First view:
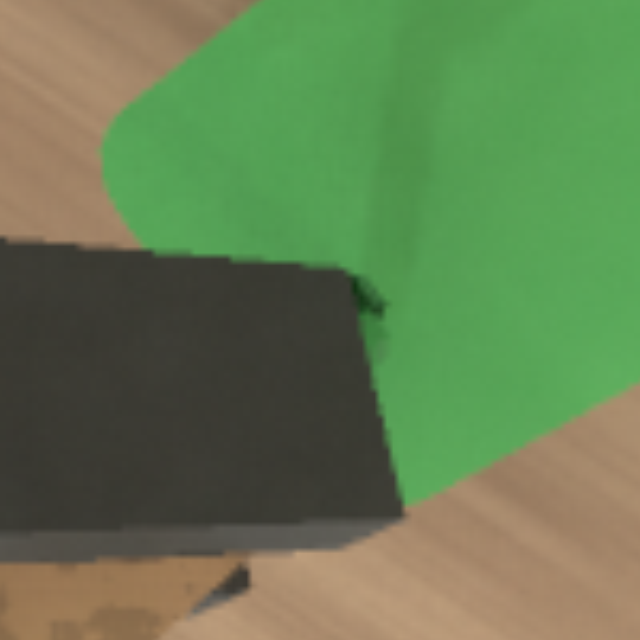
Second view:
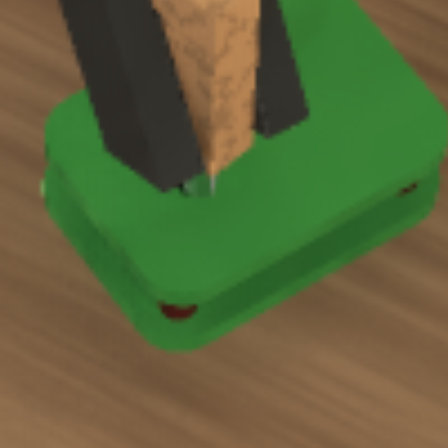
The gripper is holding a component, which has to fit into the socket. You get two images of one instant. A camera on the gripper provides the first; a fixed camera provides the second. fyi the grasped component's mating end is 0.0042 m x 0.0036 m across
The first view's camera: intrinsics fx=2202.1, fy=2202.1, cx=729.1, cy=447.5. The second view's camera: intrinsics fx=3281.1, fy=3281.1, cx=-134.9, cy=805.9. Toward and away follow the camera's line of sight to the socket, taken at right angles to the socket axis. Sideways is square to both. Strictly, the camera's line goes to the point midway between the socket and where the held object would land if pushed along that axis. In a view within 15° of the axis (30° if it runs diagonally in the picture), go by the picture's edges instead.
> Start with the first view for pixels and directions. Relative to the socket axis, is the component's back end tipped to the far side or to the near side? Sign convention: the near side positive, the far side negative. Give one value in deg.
-1
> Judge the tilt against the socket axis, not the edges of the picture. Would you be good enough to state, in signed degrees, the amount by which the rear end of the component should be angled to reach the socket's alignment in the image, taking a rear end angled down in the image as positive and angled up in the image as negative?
+2°
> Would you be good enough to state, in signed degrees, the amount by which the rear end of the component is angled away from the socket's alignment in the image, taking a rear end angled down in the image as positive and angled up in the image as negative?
-2°
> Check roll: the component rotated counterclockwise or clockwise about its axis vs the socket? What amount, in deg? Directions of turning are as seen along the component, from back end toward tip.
Hard to tell from this view: probably between 16° clockwise and 16° counterclockwise. I'd look again from closer, or from another side.
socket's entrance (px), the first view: [358, 301]
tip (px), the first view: [365, 334]
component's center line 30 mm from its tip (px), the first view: [82, 571]
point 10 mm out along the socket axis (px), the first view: [279, 372]
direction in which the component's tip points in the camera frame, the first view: [0.40, -0.48, 0.78]
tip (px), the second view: [199, 186]
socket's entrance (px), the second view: [190, 181]
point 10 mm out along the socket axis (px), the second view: [194, 136]
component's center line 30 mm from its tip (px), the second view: [202, 41]
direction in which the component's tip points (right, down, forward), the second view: [0.08, 0.40, 0.91]
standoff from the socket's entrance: 1.4 mm
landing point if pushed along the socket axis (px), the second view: [199, 192]
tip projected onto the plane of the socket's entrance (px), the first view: [376, 325]
